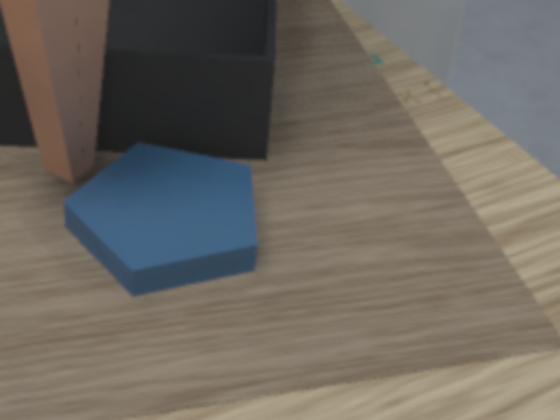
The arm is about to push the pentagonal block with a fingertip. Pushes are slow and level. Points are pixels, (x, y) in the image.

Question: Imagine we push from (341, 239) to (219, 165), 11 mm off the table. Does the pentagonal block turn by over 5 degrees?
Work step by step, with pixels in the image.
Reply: In the image, it goes mostly left.
The center of mass is at (168, 215). Projected to the push's height, it's at (168, 209).
The push's line passes above the center of mass.
Pushing left, above the center of mass, turns it counterclockwise.
Answer: Yes.
